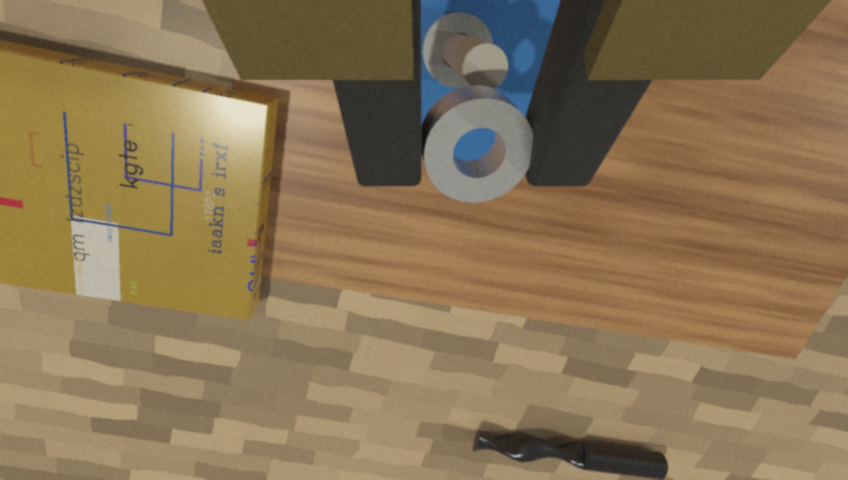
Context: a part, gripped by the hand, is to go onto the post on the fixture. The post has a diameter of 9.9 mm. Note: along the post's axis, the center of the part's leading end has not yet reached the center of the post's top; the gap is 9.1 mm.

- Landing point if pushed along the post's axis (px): [465, 128]
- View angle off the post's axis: 11 deg
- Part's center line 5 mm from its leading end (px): [475, 146]
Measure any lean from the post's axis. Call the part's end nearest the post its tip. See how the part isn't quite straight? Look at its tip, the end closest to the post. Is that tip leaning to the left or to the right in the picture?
Left
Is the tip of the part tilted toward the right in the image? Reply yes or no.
no
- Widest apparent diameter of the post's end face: 48 px
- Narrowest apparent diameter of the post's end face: 44 px
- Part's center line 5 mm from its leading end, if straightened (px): [474, 142]
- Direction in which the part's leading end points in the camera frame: [-0.12, -0.55, 0.83]
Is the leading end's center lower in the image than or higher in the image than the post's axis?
Lower
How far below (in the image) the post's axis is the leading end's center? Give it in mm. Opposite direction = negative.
13.1
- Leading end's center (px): [470, 137]
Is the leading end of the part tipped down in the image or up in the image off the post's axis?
Up
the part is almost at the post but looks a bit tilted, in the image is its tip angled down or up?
its tip is angled up.
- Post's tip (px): [485, 67]
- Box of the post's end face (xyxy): [463, 43, 507, 91]
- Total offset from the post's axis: 13.7 mm
